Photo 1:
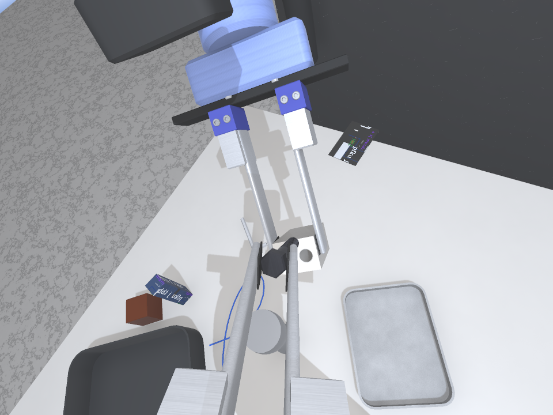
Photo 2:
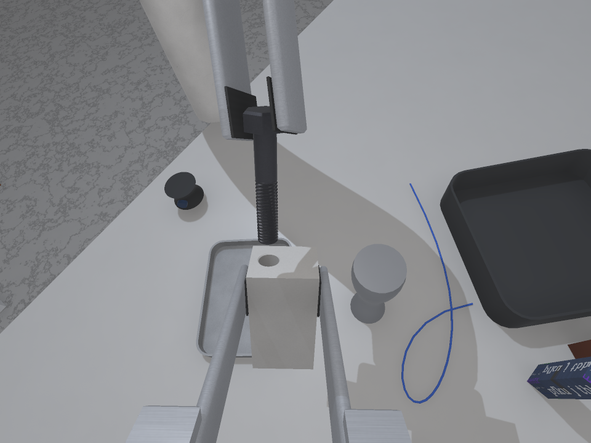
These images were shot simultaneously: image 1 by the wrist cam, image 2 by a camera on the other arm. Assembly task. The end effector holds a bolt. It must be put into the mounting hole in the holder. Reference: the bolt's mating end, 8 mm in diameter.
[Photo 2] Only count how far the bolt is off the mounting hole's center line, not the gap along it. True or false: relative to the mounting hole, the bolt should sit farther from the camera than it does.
True
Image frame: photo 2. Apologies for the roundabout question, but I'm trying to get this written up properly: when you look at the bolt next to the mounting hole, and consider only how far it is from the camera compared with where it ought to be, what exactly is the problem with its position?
It's too close to the camera
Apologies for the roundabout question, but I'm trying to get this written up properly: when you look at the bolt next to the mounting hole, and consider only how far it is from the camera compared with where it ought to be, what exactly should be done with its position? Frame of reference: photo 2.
Move it farther from the camera
